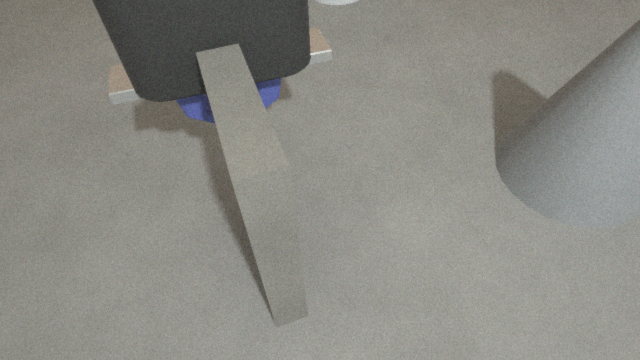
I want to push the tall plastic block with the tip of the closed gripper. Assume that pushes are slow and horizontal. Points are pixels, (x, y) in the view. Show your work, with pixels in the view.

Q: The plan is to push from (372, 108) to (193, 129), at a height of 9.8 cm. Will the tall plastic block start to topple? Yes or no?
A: Center of mass: (259, 202)
The push is 9.8 cm up, and the edge of the base is 0.9 cm past the center of mass.
Tipping takes table friction over about 0.1, and most tables have more.
Answer: Yes
